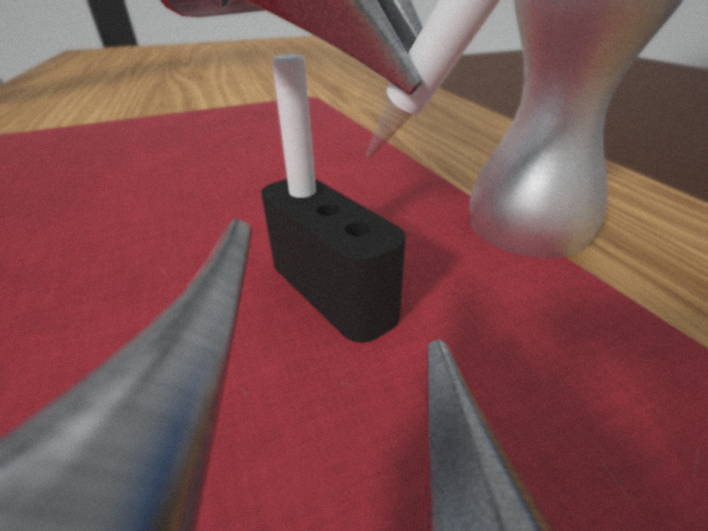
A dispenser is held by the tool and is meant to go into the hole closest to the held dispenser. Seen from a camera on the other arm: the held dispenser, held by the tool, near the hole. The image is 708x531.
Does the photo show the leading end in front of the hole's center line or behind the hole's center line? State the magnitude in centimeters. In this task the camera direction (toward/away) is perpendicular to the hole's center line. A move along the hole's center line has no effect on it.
0.35 cm in front

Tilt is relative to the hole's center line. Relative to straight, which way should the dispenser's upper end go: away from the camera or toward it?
Its upper end should go away from the camera.

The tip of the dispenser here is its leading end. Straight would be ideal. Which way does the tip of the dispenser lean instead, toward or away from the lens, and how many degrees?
Away from the lens, 18°

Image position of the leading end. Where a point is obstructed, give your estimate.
(368,156)

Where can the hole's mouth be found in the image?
(357,229)

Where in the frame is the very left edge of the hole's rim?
(344,229)

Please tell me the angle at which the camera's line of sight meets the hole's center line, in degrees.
59

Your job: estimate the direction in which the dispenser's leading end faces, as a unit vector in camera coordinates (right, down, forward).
[-0.44, 0.52, 0.73]

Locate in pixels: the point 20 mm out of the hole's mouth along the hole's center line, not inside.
(357,180)

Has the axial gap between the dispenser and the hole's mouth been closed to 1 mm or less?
no

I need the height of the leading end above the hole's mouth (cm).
3.02

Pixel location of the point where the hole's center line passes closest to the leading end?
(356,152)

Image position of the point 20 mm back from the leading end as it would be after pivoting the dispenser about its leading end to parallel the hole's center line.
(368,91)

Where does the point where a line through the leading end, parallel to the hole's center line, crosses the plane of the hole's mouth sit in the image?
(368,233)
